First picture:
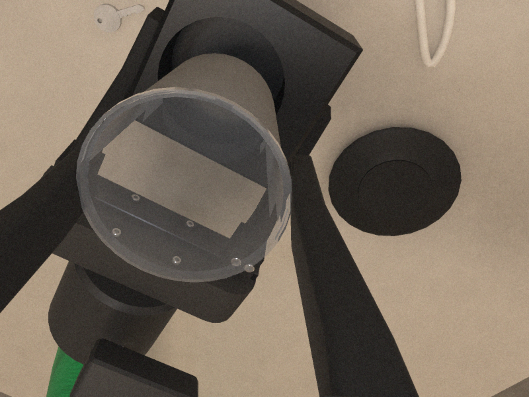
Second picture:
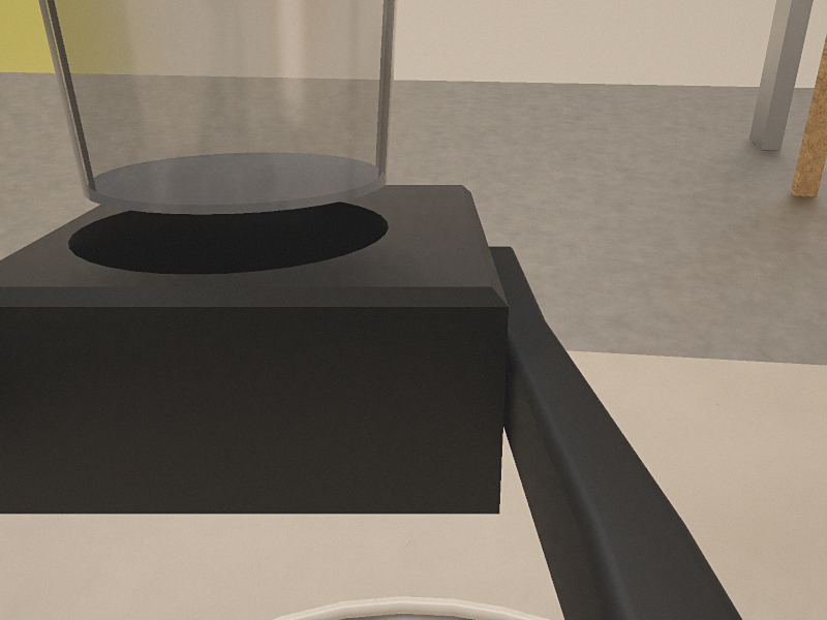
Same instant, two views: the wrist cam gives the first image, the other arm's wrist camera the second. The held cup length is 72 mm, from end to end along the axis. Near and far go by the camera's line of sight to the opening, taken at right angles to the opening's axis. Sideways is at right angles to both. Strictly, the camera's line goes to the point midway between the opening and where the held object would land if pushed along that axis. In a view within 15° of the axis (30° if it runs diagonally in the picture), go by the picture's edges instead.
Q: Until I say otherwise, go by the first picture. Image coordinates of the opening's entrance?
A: (221, 84)
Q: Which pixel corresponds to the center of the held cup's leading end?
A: (217, 111)
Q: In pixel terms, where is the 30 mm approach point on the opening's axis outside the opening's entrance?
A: (211, 106)
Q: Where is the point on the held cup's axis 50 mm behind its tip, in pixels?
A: (197, 163)
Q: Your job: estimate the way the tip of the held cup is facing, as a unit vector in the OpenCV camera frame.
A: [0.03, -0.47, 0.88]
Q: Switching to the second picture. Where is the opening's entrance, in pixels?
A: (235, 227)
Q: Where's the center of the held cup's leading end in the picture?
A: (241, 180)
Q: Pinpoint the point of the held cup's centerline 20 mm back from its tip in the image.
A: (230, 45)
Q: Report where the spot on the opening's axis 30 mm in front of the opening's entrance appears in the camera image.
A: (219, 41)
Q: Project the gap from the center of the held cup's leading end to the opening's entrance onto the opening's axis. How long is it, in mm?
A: 10 mm
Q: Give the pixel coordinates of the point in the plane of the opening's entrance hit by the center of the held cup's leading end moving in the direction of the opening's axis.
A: (245, 239)
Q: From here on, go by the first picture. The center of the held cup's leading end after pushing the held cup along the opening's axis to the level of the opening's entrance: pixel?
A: (220, 104)
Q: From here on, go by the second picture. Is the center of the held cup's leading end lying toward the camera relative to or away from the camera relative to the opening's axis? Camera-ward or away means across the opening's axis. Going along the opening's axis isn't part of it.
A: Toward
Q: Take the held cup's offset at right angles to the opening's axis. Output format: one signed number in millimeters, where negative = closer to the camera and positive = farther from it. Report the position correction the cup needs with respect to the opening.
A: 8
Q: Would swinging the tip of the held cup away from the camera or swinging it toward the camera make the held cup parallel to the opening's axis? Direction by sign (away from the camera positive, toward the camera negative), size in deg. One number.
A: 0
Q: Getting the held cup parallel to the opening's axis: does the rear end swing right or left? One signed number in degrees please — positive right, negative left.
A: 0
